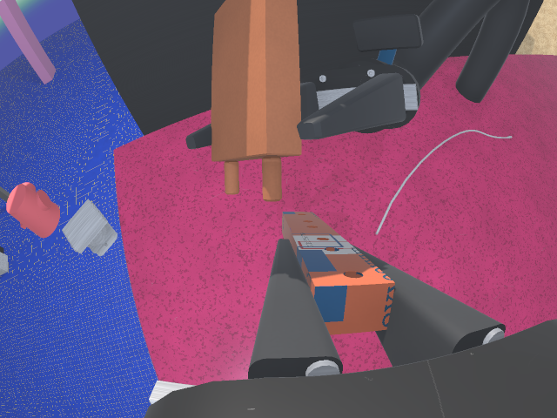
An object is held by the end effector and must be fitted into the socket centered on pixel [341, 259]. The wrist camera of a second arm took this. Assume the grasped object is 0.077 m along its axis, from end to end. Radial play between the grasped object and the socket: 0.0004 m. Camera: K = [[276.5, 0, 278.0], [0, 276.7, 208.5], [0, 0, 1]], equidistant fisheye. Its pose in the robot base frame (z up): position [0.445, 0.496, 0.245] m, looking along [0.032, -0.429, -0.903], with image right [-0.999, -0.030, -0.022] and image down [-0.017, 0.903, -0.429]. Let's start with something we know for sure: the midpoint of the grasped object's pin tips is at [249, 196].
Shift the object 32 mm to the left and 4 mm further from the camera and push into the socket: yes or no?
No. That move goes the wrong way. Tilt the object's rear end 2.2° to the right, pivoting on its tip. Turn it 29.8° clockwise, as seen from its rear end. Shift the object 32 mm to the right and 4 mm further from the camera. Then slide it straight in.
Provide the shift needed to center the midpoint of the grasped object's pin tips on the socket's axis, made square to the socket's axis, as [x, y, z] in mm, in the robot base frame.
[-32.1, -1.4, -2.7]
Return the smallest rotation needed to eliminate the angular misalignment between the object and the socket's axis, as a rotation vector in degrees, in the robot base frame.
[1, -1, -2]
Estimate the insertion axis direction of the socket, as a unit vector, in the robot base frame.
[0.01, 0.84, -0.54]
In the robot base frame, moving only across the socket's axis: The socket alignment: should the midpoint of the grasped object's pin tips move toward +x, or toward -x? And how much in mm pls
32 mm -x
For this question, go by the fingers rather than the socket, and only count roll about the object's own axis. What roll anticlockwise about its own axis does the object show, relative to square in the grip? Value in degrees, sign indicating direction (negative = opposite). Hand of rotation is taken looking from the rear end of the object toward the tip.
-24.6
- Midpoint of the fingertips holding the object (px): [238, 136]
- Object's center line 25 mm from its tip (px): [248, 120]
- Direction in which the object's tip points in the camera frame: [0.02, 0.99, 0.14]
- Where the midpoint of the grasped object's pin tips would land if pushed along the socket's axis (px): [249, 260]
